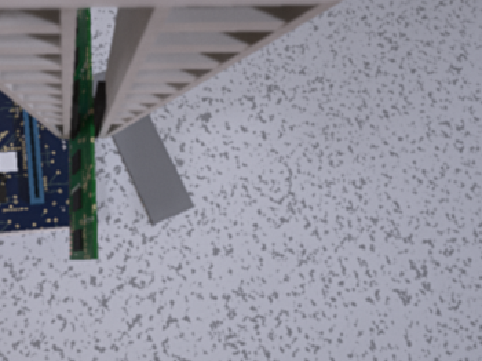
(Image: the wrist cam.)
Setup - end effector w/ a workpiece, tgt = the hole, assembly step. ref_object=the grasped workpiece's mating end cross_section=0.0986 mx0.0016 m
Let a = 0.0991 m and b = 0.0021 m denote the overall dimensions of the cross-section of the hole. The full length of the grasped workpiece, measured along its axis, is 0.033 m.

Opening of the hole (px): [29, 107]
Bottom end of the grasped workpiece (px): [70, 138]
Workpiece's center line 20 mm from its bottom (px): [82, 120]
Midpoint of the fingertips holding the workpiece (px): [83, 127]
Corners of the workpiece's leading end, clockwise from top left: [67, 42], [70, 42], [73, 253], [69, 253]
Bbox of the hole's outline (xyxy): [21, 32, 38, 193]
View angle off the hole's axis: 23°
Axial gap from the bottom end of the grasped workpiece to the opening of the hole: 40.2 mm
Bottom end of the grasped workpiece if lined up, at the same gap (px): [30, 72]
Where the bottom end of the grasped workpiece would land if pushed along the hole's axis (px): [61, 162]
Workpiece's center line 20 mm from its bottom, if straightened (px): [76, 121]

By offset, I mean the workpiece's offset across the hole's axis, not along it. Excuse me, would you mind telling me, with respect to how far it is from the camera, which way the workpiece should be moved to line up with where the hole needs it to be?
Farther from the camera

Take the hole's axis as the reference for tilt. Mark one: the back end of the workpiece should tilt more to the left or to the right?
left

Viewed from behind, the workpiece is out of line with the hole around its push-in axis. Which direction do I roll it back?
Counterclockwise

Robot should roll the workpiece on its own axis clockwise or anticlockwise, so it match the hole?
anticlockwise

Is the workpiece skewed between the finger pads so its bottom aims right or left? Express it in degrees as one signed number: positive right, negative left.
-12
